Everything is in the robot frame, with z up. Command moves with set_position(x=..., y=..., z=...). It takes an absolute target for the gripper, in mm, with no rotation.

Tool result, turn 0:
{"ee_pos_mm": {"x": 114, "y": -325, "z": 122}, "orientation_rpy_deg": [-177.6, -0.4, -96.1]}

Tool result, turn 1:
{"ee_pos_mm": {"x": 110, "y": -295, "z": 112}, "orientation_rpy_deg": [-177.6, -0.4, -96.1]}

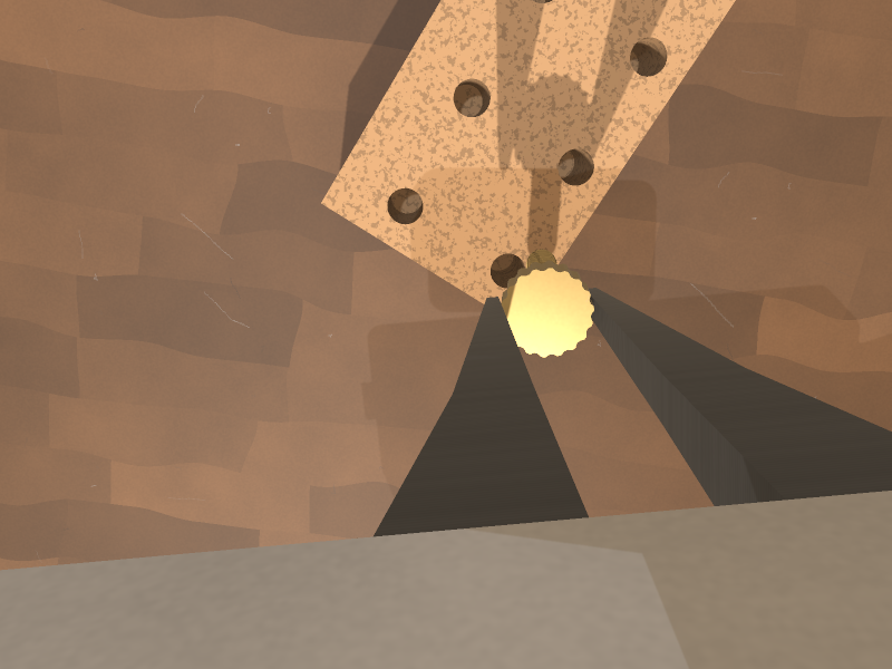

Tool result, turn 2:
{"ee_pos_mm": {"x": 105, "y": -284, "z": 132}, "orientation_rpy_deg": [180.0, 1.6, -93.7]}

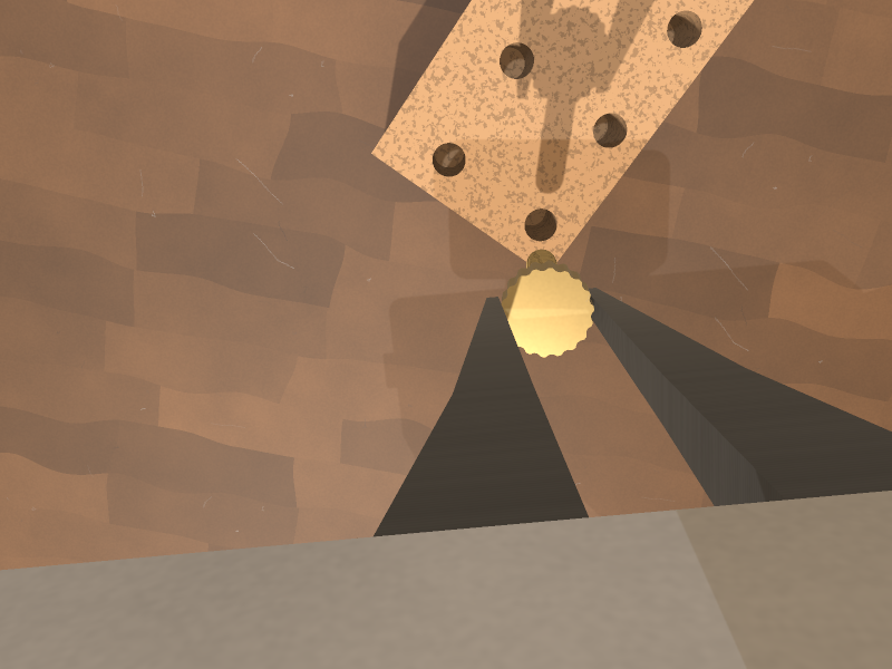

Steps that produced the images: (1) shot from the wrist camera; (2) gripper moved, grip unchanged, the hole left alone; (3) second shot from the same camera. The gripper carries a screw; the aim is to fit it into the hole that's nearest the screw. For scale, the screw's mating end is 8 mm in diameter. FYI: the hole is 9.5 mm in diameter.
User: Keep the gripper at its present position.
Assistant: set_position(x=105, y=-284, z=132)

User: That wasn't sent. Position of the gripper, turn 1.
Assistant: {"x": 110, "y": -295, "z": 112}

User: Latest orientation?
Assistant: [180.0, 1.6, -93.7]
